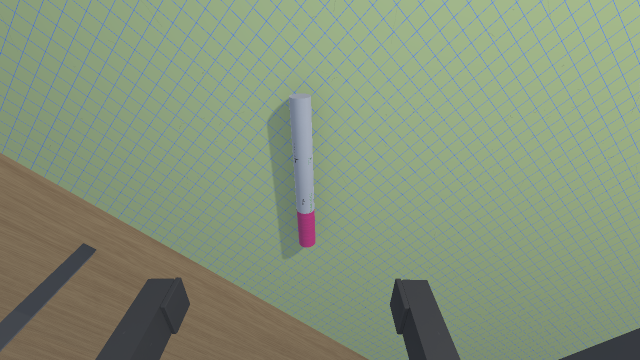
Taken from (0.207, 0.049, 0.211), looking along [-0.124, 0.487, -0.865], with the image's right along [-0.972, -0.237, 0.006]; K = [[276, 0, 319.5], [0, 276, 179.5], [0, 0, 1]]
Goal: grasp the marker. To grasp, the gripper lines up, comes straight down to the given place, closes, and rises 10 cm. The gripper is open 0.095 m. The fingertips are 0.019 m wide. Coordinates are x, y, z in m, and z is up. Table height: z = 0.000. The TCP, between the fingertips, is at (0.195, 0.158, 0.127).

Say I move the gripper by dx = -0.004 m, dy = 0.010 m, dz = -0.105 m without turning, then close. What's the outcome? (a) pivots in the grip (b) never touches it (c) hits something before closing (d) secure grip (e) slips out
b

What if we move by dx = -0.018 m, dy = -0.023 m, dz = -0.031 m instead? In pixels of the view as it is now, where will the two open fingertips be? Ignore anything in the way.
(245, 217) and (425, 218)

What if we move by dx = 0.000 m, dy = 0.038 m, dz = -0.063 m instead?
(222, 250) and (353, 251)

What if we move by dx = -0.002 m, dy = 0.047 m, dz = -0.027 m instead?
(207, 302) and (358, 303)

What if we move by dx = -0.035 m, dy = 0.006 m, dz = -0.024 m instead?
(267, 270) and (435, 271)

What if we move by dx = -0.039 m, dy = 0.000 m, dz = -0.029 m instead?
(278, 258) and (445, 259)

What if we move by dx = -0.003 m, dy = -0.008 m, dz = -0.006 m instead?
(197, 268) and (400, 270)

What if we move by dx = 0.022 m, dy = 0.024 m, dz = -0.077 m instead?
(198, 218) and (327, 219)

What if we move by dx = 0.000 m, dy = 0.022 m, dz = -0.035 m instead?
(210, 265) and (365, 266)
